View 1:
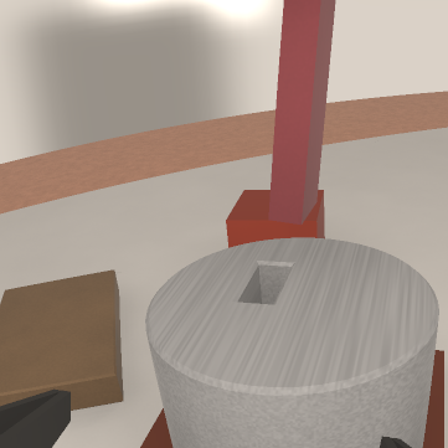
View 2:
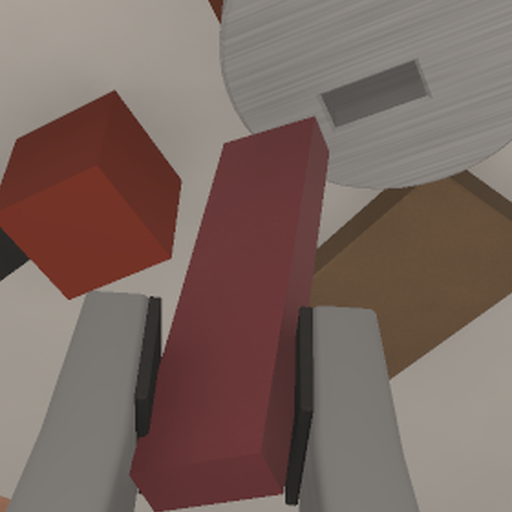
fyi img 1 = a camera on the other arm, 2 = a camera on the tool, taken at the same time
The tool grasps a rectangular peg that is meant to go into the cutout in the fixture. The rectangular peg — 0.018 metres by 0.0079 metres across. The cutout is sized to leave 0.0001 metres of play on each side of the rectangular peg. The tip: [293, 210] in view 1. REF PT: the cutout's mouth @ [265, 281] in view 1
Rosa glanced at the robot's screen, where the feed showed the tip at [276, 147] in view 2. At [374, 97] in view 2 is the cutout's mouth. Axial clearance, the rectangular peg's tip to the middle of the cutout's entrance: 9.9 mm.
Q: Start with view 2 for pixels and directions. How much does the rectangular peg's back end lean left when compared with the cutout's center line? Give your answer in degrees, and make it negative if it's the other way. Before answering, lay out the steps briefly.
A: Tip at [276, 147]
50 mm back along its center line: [238, 325]
If it were straight, that would be at [271, 344]
The difference has a component of 31.1 px left
At about 6.73 px/mm, that's 31.1 / 6.73 = 4.6 mm
Its back end leans asin(4.6 / 50) = 5° that way, so its tip points right
So: 5

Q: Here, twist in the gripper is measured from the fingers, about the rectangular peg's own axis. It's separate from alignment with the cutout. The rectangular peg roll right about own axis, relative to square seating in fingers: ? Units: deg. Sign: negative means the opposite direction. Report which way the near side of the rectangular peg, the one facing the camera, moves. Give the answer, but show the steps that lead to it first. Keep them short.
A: Across its tip, its midline runs from [232, 160] to [322, 134]
Square in the fingers, that would run from [228, 141] to [324, 153]
So it's rolled about 26° left
So: -26

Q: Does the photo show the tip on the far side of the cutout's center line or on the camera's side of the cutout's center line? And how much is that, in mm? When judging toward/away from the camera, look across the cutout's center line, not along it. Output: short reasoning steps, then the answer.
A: View 2: tip at [276, 147], cutout at [374, 97]
View 1: tip at [293, 210], cutout at [265, 281]
Let g be the gap along the axis, d the offset away from view 2's camera, and s the offset to the right in view 2
s ≈ -18.4 mm
In view 2 it looks 6.5 mm out along the axis: 0.54 g + 0.84 d + 0.07 s = 6.5
In view 1 it looks 16.7 mm out along the axis: 0.88 g + 0.28 d - 0.39 s = 16.7
Solving: g = 9.9 mm, d = 2.9 mm
So: 2.9 mm to the far side

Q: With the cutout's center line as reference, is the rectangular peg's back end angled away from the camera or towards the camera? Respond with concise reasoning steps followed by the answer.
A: Tip at [276, 147]
50 mm back along its center line: [238, 325]
If it were straight, that would be at [271, 344]
The difference has a component of 18.6 px towards the camera
At about 4.69 px/mm, that's 18.6 / 4.69 = 4.0 mm
Its back end leans asin(4.0 / 50) = 5° that way, so its tip points away from the camera
So: towards

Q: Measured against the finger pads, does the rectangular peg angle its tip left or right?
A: right

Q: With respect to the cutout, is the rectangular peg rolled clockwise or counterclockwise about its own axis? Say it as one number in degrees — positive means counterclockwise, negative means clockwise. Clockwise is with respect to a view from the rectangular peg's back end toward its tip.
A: -1
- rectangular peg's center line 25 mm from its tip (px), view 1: [302, 109]
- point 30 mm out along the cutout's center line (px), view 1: [255, 152]
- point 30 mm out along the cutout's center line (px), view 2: [384, 196]
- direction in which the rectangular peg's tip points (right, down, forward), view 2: [0.17, -0.65, 0.74]
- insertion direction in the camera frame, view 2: [0.07, -0.71, 0.71]
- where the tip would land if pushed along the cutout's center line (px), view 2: [277, 117]
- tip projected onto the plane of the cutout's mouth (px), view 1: [295, 247]
